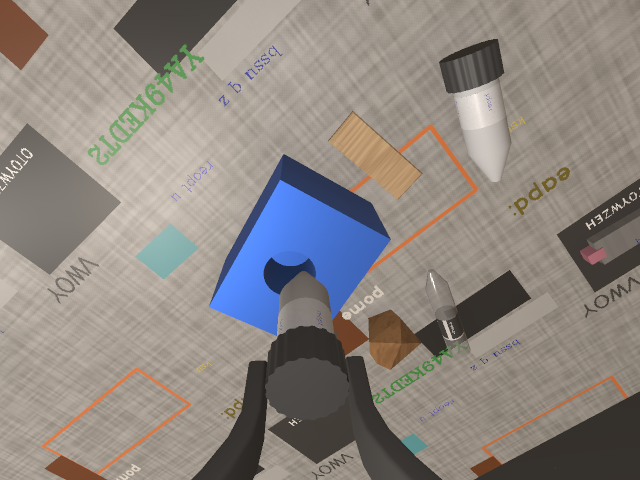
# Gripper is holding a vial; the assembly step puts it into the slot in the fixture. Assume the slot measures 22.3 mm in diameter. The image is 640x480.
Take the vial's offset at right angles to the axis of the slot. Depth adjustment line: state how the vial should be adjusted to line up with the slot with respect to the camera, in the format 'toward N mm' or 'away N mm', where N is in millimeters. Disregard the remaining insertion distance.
away 0.9 mm

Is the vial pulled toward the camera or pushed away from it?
pulled

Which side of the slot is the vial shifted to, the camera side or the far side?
The camera side, 0.9 mm.

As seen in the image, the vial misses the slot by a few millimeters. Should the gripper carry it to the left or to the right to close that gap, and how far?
To the left, 5.8 mm

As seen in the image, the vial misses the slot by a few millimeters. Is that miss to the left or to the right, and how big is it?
To the right, 5.8 mm

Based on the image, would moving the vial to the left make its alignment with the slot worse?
No
